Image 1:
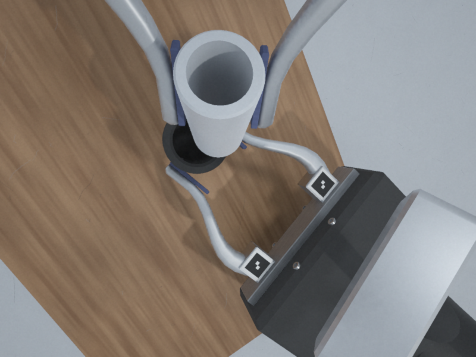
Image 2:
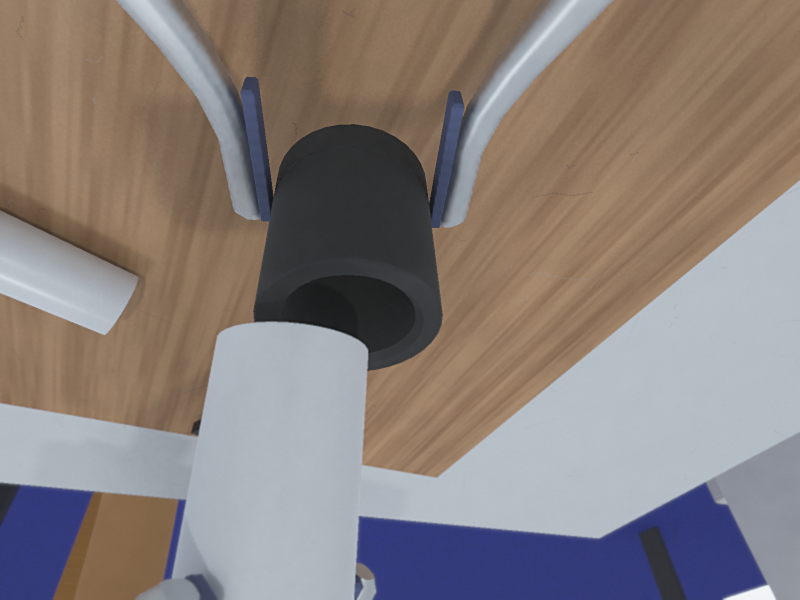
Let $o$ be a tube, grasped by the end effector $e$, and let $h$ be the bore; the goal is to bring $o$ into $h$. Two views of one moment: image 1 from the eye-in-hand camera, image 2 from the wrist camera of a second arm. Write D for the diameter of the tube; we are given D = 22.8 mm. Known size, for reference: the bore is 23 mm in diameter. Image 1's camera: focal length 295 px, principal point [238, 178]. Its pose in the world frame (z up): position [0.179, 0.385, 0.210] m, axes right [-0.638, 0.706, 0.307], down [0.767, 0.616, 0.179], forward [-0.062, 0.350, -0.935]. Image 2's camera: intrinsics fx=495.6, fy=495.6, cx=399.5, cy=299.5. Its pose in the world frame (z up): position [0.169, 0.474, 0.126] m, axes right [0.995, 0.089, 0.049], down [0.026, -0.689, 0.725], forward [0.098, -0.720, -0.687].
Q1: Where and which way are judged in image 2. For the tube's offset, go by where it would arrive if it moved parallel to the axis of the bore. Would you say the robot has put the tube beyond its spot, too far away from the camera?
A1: No

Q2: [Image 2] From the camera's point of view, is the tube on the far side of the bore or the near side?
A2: The near side

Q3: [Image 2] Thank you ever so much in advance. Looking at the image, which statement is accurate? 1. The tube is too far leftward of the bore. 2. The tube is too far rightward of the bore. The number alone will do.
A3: 1

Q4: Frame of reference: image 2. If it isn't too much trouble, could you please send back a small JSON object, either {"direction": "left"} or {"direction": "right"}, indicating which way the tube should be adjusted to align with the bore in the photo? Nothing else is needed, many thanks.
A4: {"direction": "right"}

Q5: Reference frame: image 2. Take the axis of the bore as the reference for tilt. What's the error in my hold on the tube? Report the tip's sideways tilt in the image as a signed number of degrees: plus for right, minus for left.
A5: 1.8°

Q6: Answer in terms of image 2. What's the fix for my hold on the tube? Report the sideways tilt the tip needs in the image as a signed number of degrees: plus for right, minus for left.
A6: -1.8°

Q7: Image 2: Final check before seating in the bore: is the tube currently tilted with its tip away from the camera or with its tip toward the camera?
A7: It is tilted with its tip 15.8° toward the camera.

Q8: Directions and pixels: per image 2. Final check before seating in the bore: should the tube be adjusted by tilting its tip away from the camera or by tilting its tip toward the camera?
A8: It should be adjusted by tilting its tip 15.8° away from the camera.

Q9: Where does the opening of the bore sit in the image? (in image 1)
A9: [197, 140]

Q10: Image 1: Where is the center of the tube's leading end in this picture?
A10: [218, 132]

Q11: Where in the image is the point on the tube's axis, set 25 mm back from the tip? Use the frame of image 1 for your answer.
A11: [218, 116]

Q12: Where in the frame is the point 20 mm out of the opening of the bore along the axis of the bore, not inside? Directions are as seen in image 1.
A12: [202, 140]

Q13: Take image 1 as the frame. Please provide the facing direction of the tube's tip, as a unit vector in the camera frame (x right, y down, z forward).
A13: [-0.07, 0.08, 0.99]

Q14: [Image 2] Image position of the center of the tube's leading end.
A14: [294, 348]

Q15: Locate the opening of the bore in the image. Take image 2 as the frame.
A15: [349, 324]

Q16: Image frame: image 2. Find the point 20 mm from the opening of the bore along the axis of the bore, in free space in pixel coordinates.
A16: [346, 435]

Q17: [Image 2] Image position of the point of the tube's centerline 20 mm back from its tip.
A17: [277, 487]

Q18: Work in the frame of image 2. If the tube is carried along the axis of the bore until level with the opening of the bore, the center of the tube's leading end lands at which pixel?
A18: [298, 308]

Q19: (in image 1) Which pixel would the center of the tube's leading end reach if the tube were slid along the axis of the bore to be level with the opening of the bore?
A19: [215, 132]

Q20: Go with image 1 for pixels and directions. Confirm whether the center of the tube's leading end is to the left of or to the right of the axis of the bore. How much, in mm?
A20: Right, 8.6 mm

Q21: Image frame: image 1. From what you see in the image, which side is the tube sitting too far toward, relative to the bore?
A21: The right

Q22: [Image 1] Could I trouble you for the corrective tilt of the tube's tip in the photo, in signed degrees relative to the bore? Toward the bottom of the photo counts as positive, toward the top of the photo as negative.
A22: -12.4°

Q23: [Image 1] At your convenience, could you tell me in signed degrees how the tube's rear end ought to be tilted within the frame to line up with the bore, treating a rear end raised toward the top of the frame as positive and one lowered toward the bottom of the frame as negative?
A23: -12.4°
